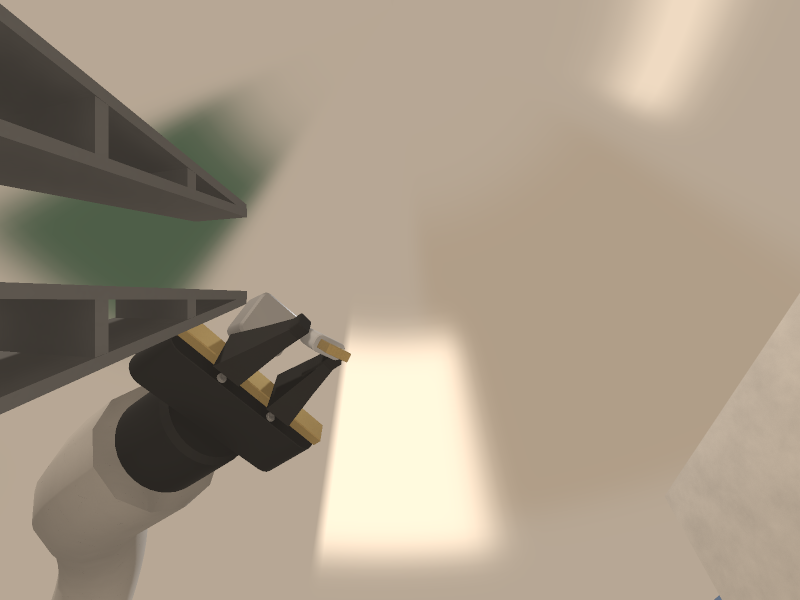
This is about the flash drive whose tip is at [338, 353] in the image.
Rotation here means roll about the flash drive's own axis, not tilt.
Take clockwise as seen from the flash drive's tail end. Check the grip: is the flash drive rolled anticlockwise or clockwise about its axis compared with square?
Clockwise
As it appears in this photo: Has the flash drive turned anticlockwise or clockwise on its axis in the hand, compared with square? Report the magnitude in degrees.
17.2 degrees anticlockwise
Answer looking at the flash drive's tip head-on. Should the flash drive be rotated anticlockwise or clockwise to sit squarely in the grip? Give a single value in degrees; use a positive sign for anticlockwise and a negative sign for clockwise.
-17.2
